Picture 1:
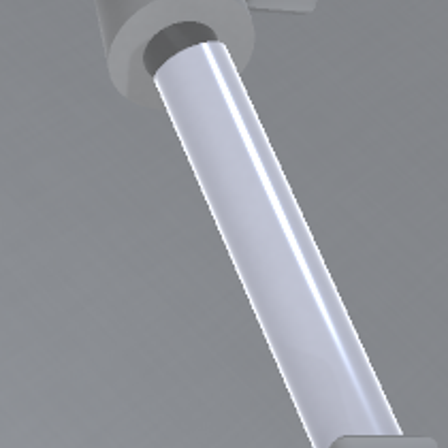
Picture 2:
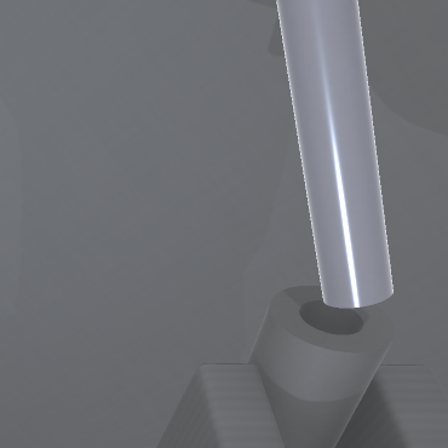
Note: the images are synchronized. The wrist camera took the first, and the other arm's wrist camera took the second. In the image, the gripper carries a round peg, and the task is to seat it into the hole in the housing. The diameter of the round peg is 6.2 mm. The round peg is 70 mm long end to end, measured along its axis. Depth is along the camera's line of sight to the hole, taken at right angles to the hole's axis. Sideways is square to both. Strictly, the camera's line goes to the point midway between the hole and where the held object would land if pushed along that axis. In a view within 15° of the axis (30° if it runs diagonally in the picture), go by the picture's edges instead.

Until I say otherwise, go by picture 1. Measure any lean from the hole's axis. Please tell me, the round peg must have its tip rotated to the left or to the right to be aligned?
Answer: To the right.
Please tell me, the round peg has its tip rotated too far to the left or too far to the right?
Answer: Too far to the left.
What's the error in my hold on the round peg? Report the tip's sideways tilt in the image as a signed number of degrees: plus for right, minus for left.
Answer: -7.6°
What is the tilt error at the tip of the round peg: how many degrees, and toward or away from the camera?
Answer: 25.6° toward the camera
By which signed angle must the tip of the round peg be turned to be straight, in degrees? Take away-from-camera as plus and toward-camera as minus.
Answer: +25.6°
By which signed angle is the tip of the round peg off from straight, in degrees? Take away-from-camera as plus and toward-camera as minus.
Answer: -25.6°
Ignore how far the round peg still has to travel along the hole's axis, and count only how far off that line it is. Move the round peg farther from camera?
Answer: Yes
